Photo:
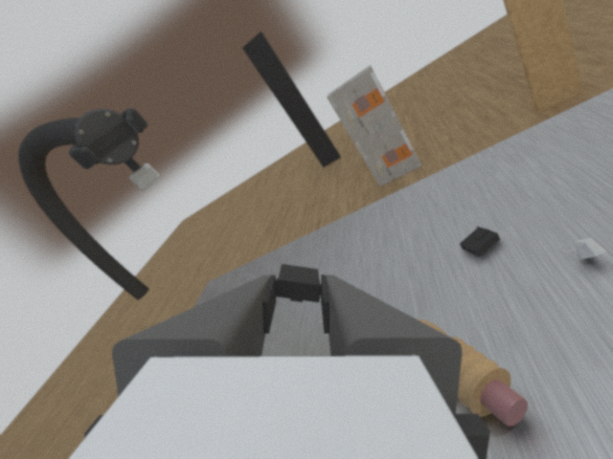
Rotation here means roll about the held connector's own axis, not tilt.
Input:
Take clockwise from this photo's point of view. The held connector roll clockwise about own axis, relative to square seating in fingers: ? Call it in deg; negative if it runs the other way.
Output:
9
